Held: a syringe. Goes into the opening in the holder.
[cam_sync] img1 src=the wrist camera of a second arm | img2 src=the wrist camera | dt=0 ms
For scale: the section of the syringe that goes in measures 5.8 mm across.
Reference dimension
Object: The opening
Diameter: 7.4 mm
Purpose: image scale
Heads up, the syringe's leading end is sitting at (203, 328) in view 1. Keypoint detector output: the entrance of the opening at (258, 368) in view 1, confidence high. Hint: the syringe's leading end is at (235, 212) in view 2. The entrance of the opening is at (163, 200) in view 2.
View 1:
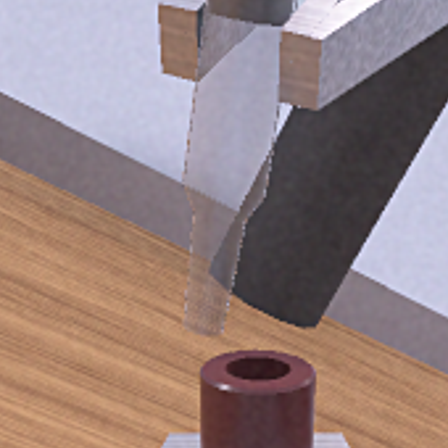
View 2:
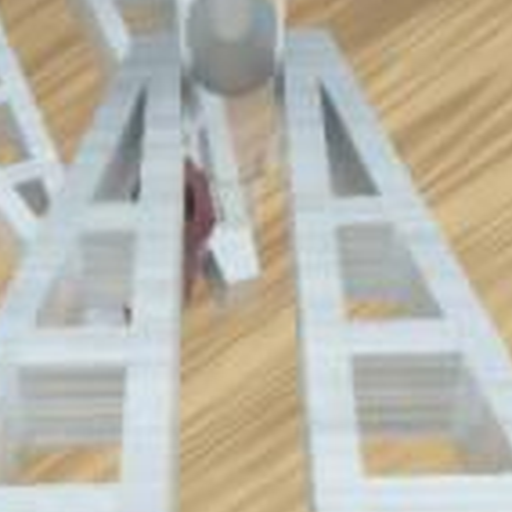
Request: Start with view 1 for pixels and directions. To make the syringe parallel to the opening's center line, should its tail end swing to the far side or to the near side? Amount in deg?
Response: far side, 4 degrees
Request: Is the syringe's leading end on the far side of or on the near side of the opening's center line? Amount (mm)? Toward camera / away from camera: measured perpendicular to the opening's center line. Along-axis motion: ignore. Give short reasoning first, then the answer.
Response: View 1: tip at (203, 328), opening at (258, 368)
View 2: tip at (235, 212), opening at (163, 200)
Let g be the gap along the axis, d the offset away from view 1's camera, and s the offset to the right in view 1
s ≈ -6.3 mm
In view 1 it looks 4.6 mm out along the axis: 0.93 g + 0.36 d + 0.01 s = 4.6
In view 2 it looks 0.6 mm out along the axis: 0.43 g - 0.74 d - 0.52 s = 0.6
Solving: g = 3.0 mm, d = 5.3 mm
=> far side, 5.3 mm
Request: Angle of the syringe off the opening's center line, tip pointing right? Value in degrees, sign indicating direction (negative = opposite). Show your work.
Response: Tip at (203, 328)
30 mm back along its center line: (243, 54)
If it were straight, that would be at (201, 48)
The difference has a component of 43.1 px right
At about 9.84 px/mm, that's 43.1 / 9.84 = 4.4 mm
Its tail end leans asin(4.4 / 30) = 8° that way, so its tip points left
=> -8
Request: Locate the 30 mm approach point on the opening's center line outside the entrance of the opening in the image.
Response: (263, 84)
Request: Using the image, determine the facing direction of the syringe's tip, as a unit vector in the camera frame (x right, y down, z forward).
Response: [-0.16, 0.87, 0.47]
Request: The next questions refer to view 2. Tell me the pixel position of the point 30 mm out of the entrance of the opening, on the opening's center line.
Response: (196, 66)
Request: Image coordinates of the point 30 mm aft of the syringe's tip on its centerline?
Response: (232, 77)
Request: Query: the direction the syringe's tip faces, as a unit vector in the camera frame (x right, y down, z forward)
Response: [0.01, 0.52, 0.85]
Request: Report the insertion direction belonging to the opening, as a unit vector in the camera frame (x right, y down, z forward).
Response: [-0.15, 0.52, 0.84]
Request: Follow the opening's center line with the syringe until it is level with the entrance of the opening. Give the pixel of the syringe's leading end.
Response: (231, 223)
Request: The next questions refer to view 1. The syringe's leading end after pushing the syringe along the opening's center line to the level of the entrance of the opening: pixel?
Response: (203, 351)
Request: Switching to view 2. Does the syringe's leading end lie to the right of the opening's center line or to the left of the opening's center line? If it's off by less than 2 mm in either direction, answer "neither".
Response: right
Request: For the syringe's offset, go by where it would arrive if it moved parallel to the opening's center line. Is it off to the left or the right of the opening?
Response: right
